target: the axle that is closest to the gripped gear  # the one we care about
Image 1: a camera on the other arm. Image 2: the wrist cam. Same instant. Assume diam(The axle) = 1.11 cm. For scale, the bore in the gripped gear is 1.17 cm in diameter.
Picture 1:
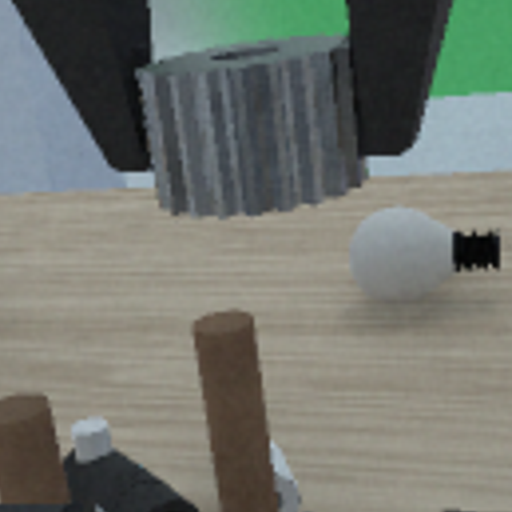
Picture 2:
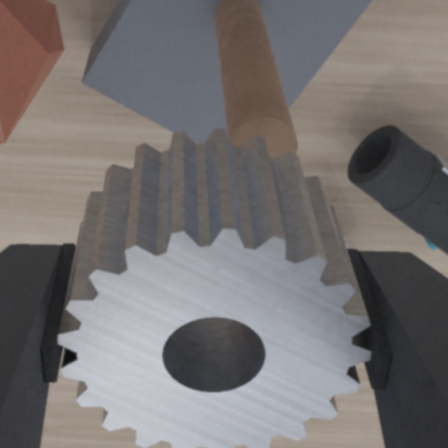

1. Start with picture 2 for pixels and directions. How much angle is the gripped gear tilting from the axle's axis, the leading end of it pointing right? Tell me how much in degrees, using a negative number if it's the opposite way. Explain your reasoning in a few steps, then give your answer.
Leading end at (207, 241)
20 mm back along its center line: (213, 345)
If it were straight, that would be at (213, 345)
The difference has a component of 0.0 px right
At about 8.69 px/mm, that's 0.0 / 8.69 = 0.0 mm
Its rear end leans asin(0.0 / 20) = 0° that way
Final answer: 0
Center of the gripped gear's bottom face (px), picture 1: (262, 188)
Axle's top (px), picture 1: (222, 321)
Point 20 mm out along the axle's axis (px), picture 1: (206, 211)
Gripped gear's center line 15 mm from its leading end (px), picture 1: (251, 96)
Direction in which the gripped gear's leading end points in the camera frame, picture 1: [0.14, 0.91, 0.39]
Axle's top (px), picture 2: (263, 148)
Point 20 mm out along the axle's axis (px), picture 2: (277, 218)
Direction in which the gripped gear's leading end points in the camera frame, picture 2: [0.01, -0.51, 0.86]
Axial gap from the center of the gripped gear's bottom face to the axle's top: 22.8 mm
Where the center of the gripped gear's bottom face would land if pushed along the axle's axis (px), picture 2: (203, 158)
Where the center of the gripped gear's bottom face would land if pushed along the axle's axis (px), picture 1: (278, 317)
